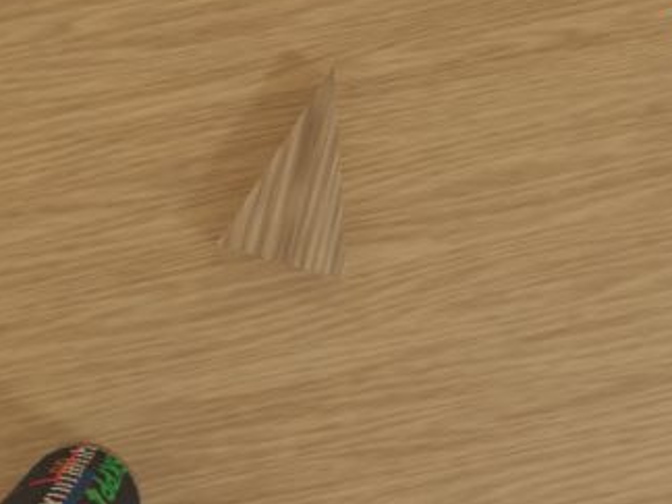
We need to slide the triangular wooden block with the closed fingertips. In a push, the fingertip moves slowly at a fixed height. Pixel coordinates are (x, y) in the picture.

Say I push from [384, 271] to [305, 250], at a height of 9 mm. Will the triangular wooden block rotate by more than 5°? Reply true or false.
true
